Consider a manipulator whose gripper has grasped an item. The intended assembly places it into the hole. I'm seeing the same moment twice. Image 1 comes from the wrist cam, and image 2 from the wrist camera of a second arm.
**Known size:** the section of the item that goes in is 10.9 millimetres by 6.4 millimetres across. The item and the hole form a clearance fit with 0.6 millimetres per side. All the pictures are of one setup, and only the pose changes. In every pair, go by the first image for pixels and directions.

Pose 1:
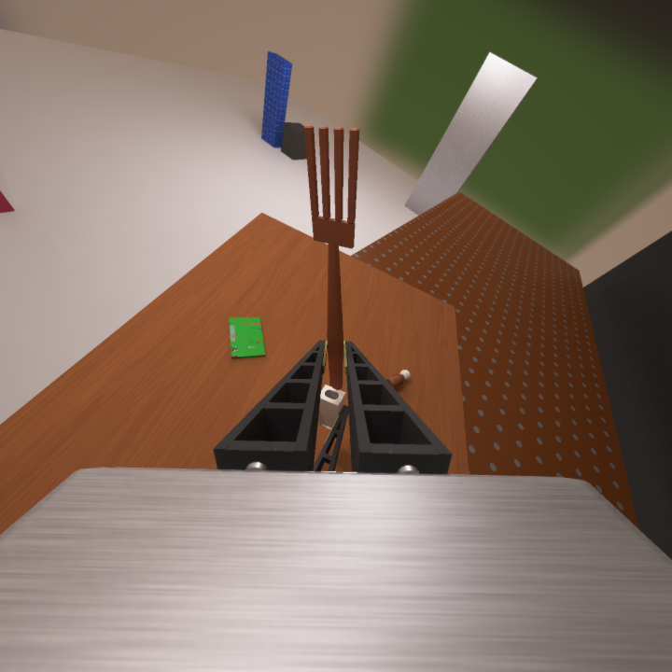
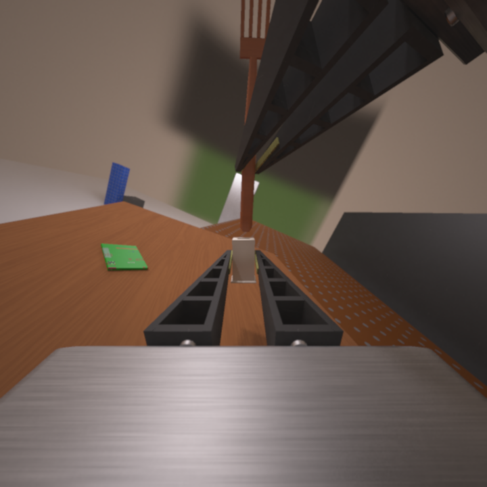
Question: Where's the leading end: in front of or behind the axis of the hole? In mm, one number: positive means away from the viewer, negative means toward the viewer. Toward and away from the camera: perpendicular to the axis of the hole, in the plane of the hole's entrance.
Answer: 2.7

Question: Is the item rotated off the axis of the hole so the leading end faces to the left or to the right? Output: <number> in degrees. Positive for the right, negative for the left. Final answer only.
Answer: 2

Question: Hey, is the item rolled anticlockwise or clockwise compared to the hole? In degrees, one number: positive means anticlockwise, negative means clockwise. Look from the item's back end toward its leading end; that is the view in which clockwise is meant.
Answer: 0
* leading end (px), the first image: x=336, y=387

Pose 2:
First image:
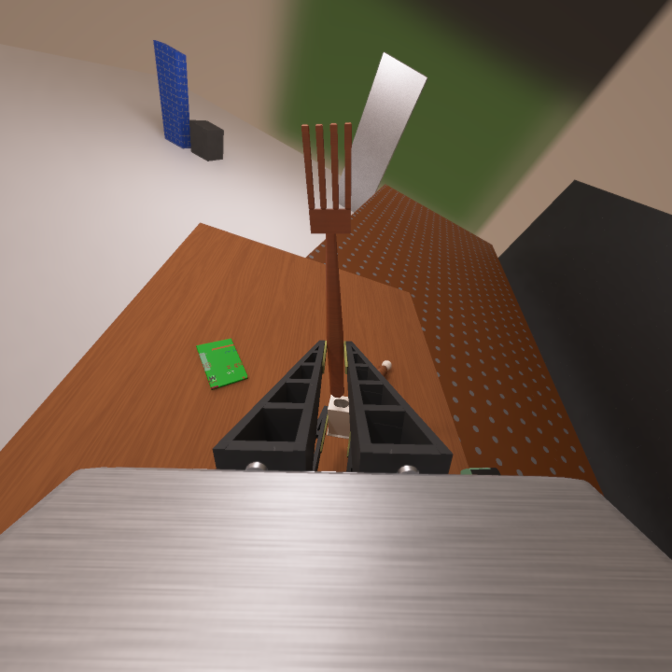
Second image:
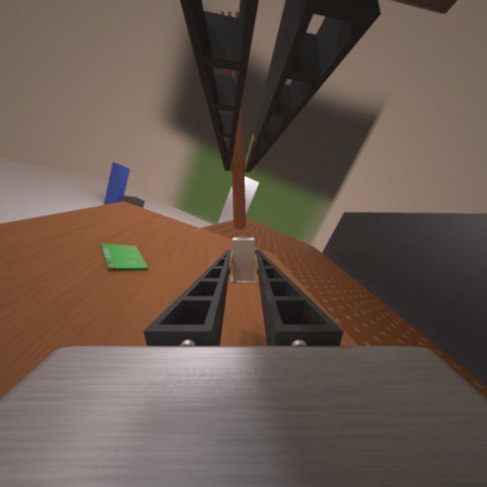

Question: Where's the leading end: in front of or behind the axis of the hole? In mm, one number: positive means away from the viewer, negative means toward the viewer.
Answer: 1.2

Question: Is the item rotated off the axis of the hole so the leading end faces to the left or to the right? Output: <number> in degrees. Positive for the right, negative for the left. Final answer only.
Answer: 1

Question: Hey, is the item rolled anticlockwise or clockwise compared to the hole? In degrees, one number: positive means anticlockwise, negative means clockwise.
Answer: 3
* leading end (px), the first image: x=337, y=395
